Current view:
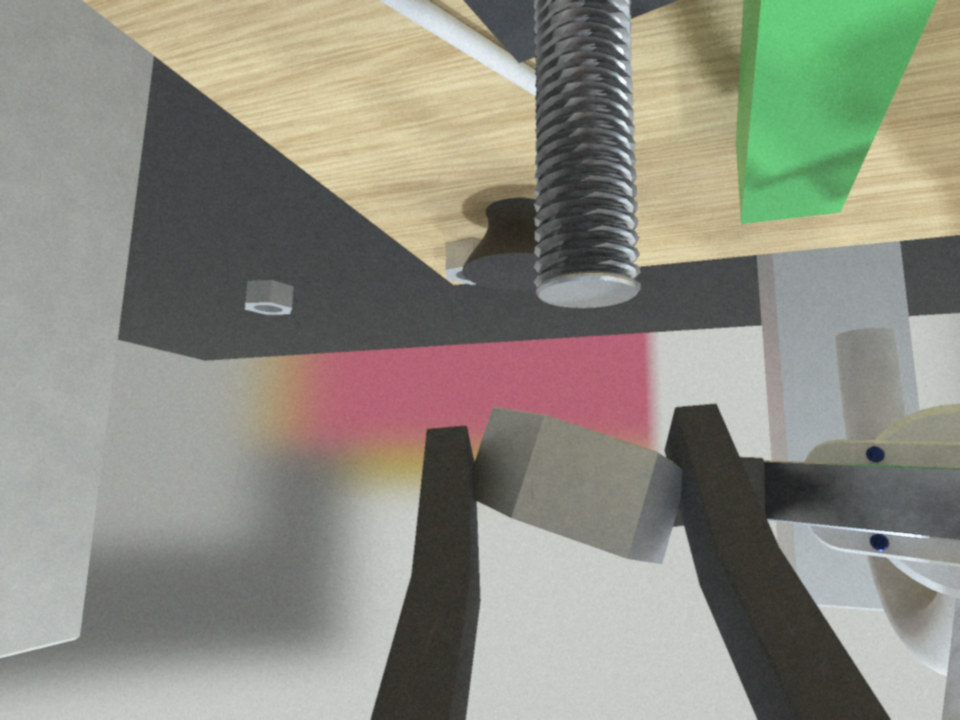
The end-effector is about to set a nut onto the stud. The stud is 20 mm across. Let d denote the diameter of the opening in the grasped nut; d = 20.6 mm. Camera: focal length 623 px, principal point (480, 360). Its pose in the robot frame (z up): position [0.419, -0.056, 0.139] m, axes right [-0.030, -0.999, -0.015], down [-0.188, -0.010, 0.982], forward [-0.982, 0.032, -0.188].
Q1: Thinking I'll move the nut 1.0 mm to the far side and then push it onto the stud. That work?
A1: Not yet. That move goes the wrong way. Tilt the nut's tail end 18° right, pivoting on its leading end. Shift the nut 1.0 mm to the near side. Then slide it straight on.

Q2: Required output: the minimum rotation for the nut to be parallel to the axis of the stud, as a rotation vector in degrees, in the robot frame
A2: [18, 1, 0]

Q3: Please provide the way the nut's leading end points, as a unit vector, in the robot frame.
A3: [0.02, -0.31, -0.95]

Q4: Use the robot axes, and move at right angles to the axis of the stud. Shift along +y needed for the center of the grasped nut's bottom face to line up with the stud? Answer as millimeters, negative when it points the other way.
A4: 0.1
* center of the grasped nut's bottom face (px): (589, 438)
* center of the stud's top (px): (587, 294)
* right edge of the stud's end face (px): (636, 293)
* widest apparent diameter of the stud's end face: 97 px
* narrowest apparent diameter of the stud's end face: 28 px
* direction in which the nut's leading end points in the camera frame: [0.32, -0.94, 0.15]
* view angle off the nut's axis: 85°
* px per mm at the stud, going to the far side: 1.5

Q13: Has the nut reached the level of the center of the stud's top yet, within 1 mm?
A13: no
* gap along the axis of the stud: 26.9 mm
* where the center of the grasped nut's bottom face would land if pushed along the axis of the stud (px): (586, 296)
